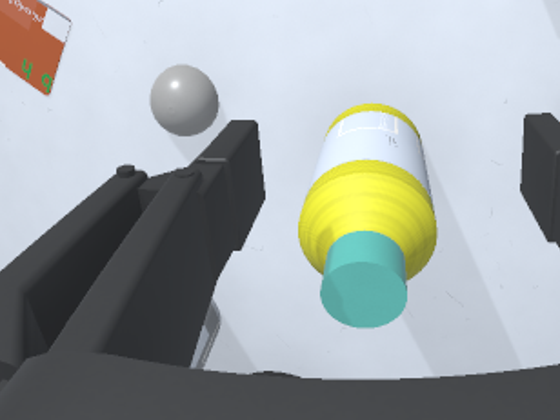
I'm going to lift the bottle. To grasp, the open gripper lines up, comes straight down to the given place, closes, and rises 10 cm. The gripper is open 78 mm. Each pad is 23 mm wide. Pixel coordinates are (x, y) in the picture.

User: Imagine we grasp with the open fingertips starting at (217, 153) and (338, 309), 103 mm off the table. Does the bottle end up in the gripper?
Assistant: No
